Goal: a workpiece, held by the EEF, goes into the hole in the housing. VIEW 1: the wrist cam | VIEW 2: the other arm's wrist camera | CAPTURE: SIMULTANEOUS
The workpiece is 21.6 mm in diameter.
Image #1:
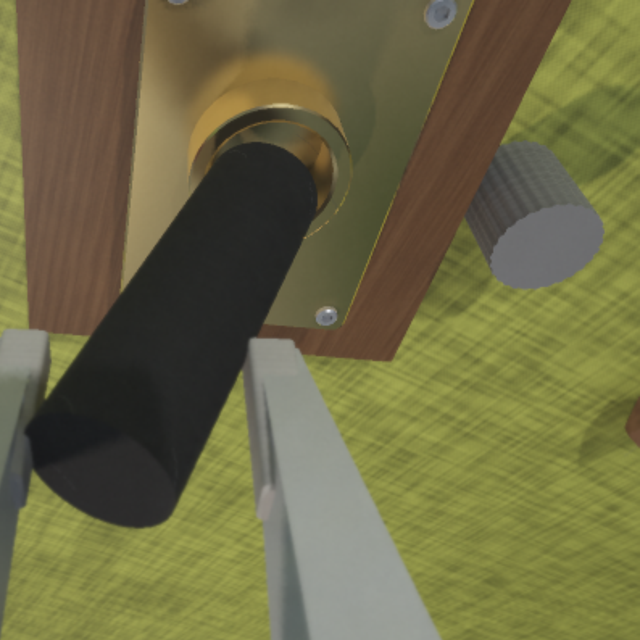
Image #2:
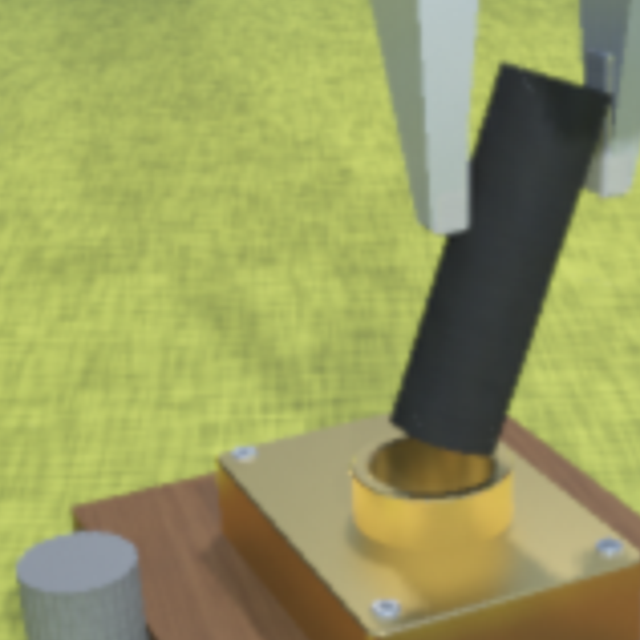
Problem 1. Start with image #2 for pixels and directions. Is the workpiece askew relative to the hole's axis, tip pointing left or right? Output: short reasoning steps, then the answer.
Tip at (442, 434)
50 mm back along its center line: (522, 186)
If it were straight, that would be at (436, 186)
The difference has a component of 87.3 px right
At about 5.5 px/mm, that's 87.3 / 5.5 = 15.9 mm
Its tail end leans asin(15.9 / 50) = 19° that way, so its tip points left
Final answer: left
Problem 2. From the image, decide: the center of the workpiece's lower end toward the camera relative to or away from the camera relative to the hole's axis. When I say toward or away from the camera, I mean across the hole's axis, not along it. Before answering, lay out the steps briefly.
Image #2: tip at (442, 434), hole at (431, 462)
Image #1: tip at (260, 196), hole at (269, 183)
Let g be the gap along the axis, d the offset away from image #2's camera, and s the offset to the right in image #2
s ≈ 2.2 mm
In image #2 it looks 5.2 mm out along the axis: 0.89 g + 0.45 d = 5.2
In image #1 it looks -2.0 mm across the axis (right is positive): -0.73 d - 0.68 s = -2.0
Solving: g = 5.5 mm, d = 0.7 mm
Final answer: away
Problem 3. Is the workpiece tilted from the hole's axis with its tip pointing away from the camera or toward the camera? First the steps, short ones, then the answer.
If it were straight, the workpiece would be seen about 64° from end-on
It's seen about 76° from end-on
Its tail end leans 76 - 64 = 12° away from the camera, so its tip points toward the camera
Final answer: toward
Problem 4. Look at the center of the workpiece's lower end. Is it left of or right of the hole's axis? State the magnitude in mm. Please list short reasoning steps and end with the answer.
Tip at (442, 434), hole at (431, 462)
Gap along the axis ≈ 5.5 mm
Pushed straight in, it lands at (443, 460)
Its miss has a component of 11.5 px right
Scale that way ≈ 5.16 px/mm
Offset = 11.5 / 5.16 = 2.2 mm
Final answer: right, 2.2 mm
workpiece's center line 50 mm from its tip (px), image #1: (158, 368)
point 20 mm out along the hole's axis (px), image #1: (279, 244)
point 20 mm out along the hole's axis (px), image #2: (429, 368)
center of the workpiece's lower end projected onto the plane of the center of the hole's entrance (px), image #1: (257, 181)
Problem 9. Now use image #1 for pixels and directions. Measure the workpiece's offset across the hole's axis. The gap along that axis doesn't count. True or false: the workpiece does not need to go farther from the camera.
False
